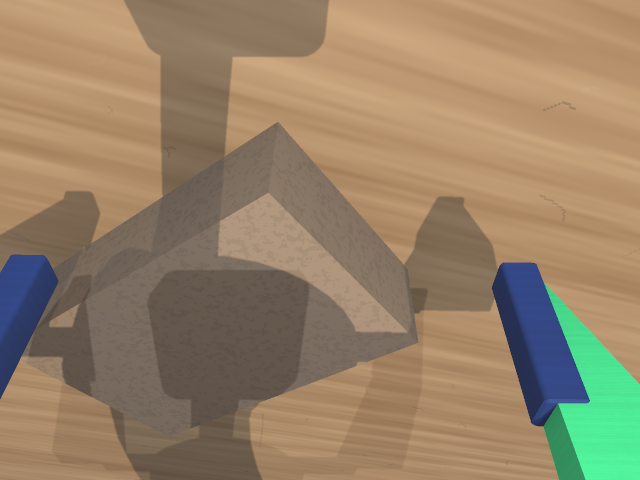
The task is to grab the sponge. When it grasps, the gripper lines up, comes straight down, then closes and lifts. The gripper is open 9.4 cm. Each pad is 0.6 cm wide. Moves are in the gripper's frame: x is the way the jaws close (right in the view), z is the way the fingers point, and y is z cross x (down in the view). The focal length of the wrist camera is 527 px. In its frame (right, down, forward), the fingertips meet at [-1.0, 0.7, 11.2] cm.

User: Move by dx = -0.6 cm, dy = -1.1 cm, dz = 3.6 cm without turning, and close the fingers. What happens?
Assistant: A finger catches its edge, and pushes it aside.

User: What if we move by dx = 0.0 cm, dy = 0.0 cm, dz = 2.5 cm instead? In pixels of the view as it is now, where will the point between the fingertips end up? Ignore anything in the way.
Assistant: [281, 198]

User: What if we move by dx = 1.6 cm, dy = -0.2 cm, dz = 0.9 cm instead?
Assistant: [348, 238]

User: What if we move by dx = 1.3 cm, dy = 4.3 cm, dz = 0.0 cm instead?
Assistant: [331, 380]

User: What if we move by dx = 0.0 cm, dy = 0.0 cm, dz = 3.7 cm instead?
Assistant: [284, 167]
